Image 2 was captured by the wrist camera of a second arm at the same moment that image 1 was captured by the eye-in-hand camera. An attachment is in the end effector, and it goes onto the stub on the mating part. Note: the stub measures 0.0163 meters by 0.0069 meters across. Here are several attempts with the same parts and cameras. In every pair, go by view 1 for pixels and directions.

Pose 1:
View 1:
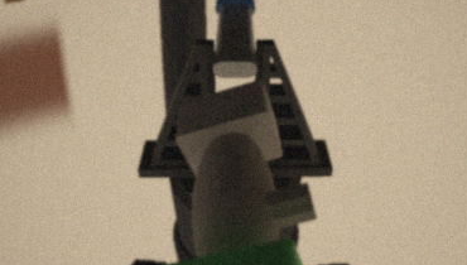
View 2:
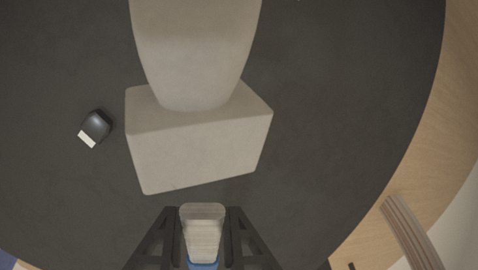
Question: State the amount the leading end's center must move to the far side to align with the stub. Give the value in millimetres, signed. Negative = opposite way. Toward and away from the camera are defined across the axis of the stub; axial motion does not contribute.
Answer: +0.4
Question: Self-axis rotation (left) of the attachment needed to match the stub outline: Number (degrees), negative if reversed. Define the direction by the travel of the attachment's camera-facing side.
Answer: -18
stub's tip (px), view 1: (235, 70)

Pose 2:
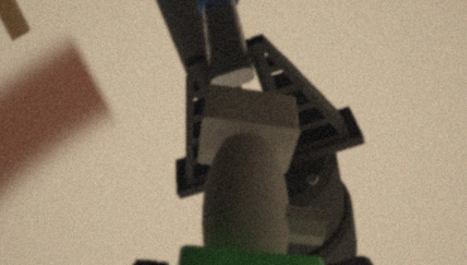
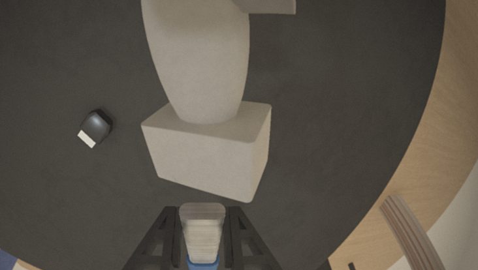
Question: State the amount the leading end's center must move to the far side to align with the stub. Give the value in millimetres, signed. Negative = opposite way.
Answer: +2.4
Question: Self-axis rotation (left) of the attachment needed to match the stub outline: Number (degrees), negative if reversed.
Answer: +26
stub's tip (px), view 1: (232, 79)
